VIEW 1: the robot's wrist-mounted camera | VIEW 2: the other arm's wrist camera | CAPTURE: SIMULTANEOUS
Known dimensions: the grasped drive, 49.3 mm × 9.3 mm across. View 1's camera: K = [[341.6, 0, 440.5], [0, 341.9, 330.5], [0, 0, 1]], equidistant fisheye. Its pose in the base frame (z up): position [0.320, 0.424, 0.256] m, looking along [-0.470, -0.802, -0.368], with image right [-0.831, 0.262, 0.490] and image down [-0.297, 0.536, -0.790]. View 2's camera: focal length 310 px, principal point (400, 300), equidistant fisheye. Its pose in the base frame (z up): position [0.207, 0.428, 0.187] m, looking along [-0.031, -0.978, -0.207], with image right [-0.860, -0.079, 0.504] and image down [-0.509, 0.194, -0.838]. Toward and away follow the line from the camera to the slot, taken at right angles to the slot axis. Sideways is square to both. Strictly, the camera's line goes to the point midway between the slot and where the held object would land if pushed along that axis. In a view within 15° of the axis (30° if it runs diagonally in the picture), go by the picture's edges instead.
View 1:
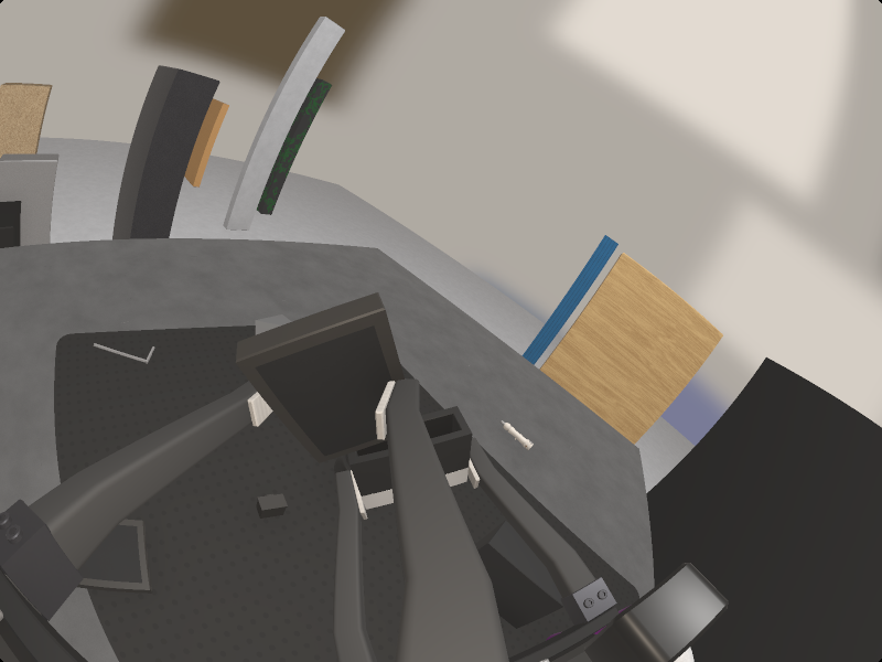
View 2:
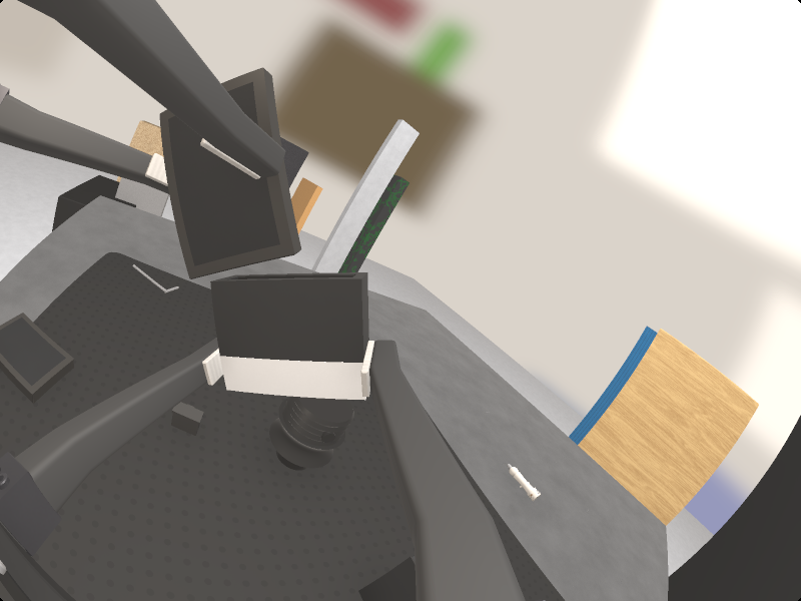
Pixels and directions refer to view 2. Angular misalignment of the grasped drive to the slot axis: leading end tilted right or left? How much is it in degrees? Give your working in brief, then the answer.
Leading end at (242, 265)
30 mm back along its center line: (225, 191)
If it were straight, that would be at (241, 189)
The difference has a component of 15.1 px left
At about 2.46 px/mm, that's 15.1 / 2.46 = 6.1 mm
Its tail end leans asin(6.1 / 30) = 12° that way, so its leading end points right
Final answer: Right, 12°
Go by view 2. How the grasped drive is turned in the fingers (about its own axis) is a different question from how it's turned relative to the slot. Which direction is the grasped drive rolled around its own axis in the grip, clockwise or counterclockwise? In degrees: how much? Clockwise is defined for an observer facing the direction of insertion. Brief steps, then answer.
Across its leading end, its midline runs from (196, 276) to (297, 253)
Square in the fingers, that would run from (211, 270) to (284, 259)
So it's rolled about 23° counterclockwise
Final answer: Counterclockwise, 23°
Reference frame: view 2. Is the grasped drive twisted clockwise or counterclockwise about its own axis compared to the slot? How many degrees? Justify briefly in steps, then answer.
Across its leading end, its midline runs from (196, 276) to (297, 253)
Matched to the slot, that would run from (197, 276) to (296, 253)
So it's rolled about 1° counterclockwise
Final answer: Counterclockwise, 1°
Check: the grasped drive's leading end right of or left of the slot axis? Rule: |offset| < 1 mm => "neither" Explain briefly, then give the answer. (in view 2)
Leading end at (242, 265), slot at (288, 276)
Gap along the axis ≈ 5.0 mm
Pushed straight in, it lands at (243, 277)
Its miss has a component of 45.0 px left
Scale that way ≈ 2.5 px/mm
Offset = 45.0 / 2.5 = 18.0 mm
Final answer: Left
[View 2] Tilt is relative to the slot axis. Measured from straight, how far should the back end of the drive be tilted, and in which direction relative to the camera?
4°, away from the camera
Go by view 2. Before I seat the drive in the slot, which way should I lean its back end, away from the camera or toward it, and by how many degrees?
Away from the camera, by 4 degrees.
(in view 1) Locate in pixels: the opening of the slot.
(406, 434)
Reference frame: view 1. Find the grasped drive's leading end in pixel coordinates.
(366, 439)
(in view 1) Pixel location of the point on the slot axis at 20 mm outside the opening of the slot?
(404, 405)
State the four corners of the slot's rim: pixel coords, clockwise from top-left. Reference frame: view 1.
(352, 437), (452, 413), (461, 429), (356, 456)
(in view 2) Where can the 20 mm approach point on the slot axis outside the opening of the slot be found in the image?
(286, 223)
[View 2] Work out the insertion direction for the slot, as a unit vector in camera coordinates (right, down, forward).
[0.00, 0.98, 0.19]
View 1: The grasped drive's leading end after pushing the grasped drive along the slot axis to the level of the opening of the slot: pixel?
(368, 445)
